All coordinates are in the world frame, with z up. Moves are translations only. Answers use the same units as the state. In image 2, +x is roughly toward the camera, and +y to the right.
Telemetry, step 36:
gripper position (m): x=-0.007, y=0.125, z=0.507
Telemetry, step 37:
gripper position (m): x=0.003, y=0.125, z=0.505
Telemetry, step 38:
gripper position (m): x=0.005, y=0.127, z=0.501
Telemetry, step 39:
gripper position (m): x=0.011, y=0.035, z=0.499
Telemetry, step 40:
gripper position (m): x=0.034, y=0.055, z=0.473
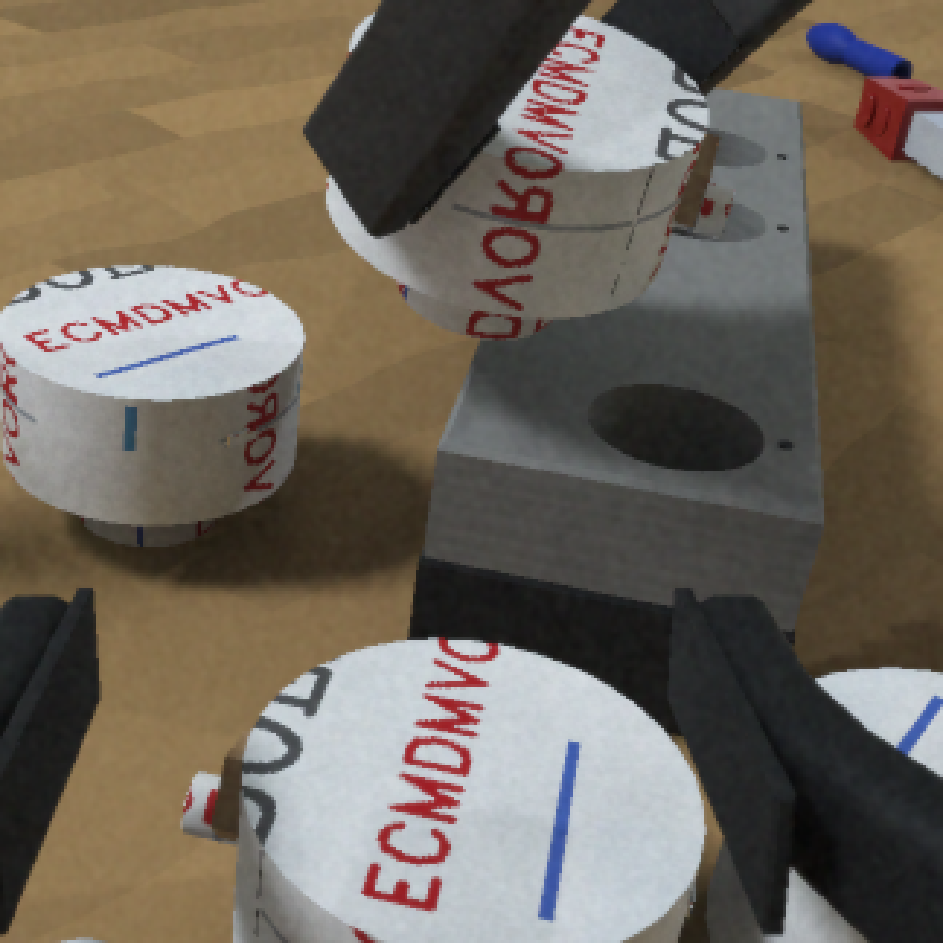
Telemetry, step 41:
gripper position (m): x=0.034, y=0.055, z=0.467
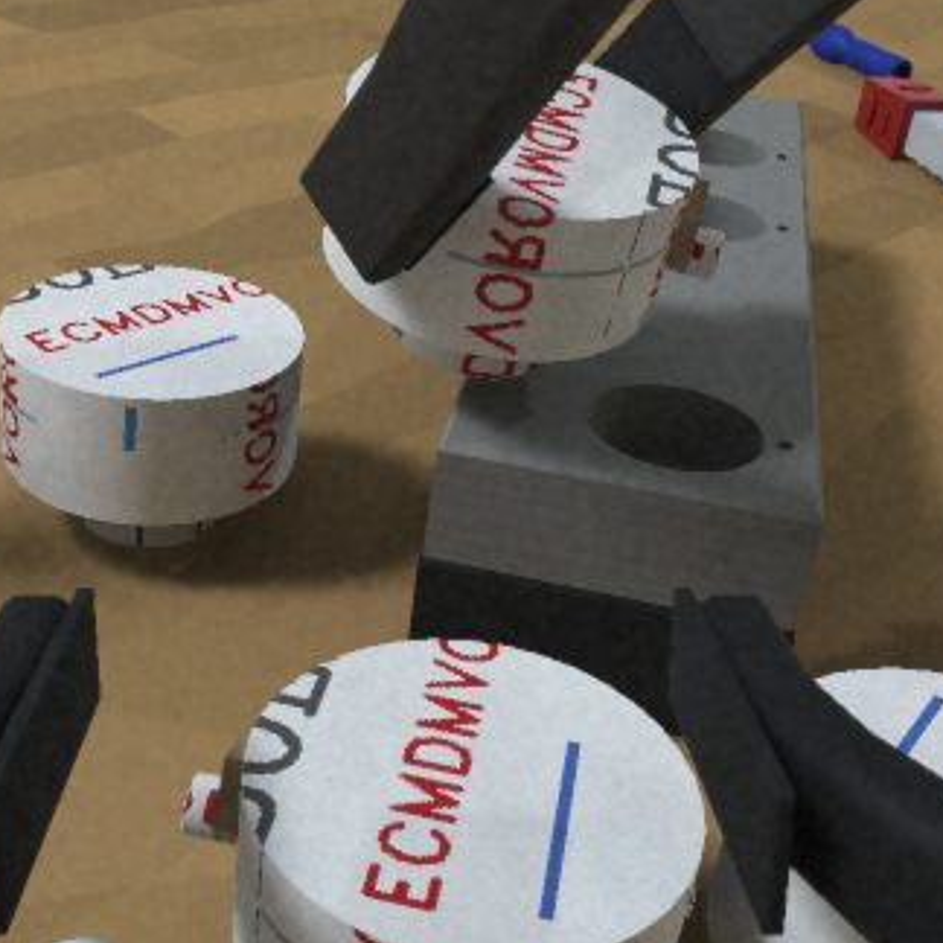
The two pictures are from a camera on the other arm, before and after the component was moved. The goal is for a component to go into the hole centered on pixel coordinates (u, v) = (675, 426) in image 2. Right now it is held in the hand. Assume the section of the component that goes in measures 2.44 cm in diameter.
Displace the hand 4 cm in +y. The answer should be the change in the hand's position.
x=0.000, y=0.040, z=0.000
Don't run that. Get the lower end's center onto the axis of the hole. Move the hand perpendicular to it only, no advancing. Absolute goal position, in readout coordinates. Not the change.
x=0.049, y=0.084, z=0.467
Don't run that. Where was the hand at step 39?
x=0.011, y=0.035, z=0.499
